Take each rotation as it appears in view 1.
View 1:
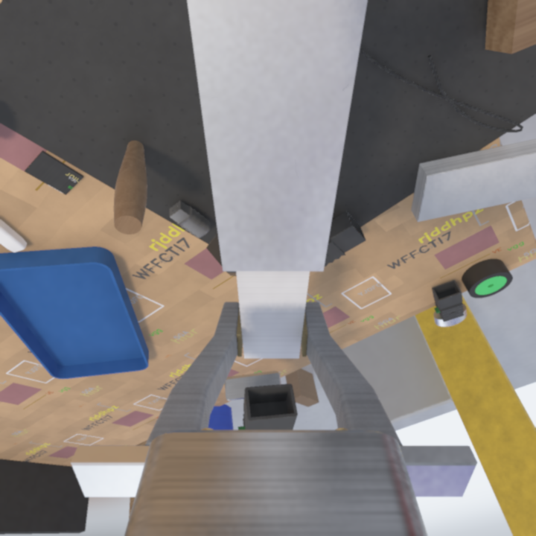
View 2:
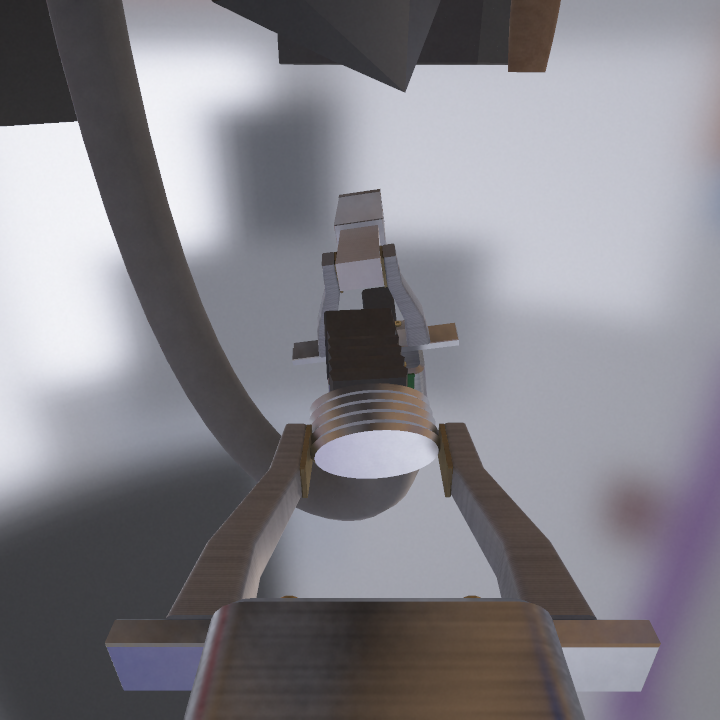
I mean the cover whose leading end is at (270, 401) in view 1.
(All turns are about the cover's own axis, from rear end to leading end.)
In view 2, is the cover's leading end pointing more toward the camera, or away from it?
Away
